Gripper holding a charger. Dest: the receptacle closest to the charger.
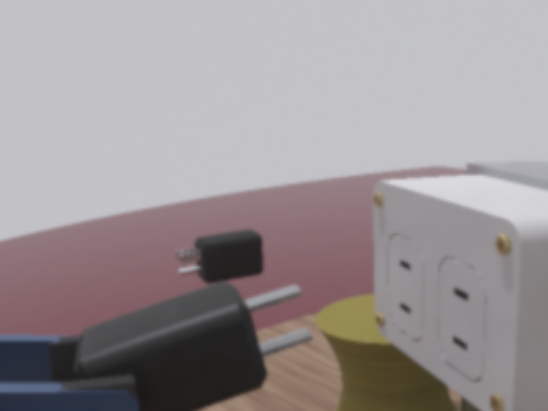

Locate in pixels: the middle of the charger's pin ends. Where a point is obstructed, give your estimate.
(304, 312)
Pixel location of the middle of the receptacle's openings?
(405, 286)
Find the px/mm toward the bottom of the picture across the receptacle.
3.5
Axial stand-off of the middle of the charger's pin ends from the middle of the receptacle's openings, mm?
30.1 mm
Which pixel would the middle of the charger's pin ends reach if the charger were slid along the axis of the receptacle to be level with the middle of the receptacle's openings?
(407, 295)
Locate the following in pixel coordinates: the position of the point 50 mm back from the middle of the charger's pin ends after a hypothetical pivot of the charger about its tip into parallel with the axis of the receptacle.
(117, 346)
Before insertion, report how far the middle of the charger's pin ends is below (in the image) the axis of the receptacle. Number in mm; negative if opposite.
2.4
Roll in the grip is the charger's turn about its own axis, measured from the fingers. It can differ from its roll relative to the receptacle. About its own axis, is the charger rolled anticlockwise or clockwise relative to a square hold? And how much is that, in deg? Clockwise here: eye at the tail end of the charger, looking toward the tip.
Anticlockwise, 0.7°
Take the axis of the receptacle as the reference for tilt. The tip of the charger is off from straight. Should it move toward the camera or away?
away
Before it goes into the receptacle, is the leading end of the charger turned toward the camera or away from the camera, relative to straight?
toward
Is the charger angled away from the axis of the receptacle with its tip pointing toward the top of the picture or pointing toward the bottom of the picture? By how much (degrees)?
Up, 8.1°
